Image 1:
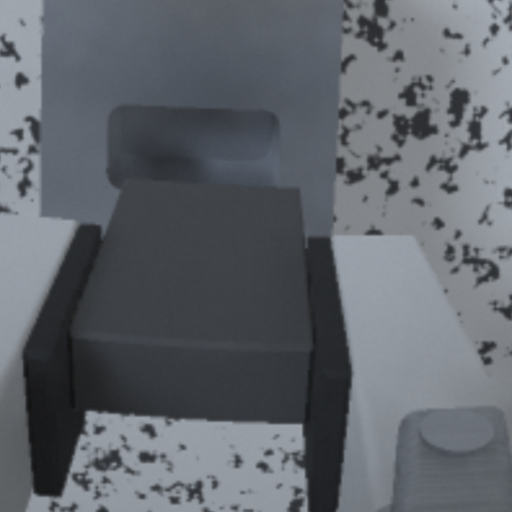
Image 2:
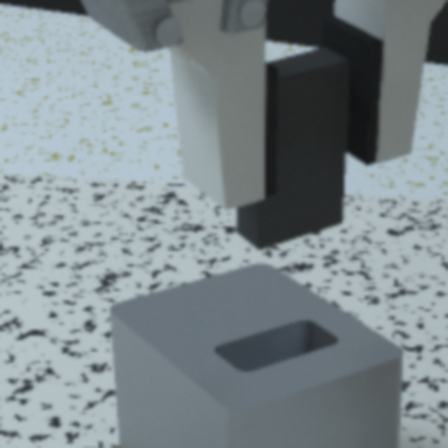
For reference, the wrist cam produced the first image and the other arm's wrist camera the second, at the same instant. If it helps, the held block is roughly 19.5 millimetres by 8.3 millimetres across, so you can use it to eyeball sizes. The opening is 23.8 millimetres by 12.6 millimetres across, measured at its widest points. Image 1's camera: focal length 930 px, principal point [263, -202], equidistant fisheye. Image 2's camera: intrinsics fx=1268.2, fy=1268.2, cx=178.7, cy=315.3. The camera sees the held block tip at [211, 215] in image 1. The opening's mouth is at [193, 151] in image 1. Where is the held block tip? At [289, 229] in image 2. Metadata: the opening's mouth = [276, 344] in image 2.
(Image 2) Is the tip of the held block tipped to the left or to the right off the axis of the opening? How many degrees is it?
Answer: 1° left
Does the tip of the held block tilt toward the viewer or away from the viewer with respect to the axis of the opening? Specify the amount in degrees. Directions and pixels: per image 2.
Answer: 6° away
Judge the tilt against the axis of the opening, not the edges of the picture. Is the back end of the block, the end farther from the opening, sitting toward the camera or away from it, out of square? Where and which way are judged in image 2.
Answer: Toward the camera
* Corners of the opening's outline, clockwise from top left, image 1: [107, 103], [281, 110], [277, 196], [106, 189]
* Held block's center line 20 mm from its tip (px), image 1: [199, 303]
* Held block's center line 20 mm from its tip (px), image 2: [291, 134]
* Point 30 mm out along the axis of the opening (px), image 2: [275, 205]
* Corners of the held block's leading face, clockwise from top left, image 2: [238, 234], [318, 208], [340, 224], [259, 250]
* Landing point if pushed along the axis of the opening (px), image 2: [289, 343]
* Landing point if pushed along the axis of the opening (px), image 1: [212, 157]
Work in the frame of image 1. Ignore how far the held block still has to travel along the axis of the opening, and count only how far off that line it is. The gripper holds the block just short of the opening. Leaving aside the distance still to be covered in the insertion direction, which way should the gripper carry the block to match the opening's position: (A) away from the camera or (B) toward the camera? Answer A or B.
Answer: B
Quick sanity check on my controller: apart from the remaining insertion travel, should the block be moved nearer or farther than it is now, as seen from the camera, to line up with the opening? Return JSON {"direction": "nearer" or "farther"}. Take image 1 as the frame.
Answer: {"direction": "nearer"}
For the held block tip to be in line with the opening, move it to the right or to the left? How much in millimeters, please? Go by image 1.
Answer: 2.6 mm left
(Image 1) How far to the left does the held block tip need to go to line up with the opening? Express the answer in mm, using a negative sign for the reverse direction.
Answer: 2.6
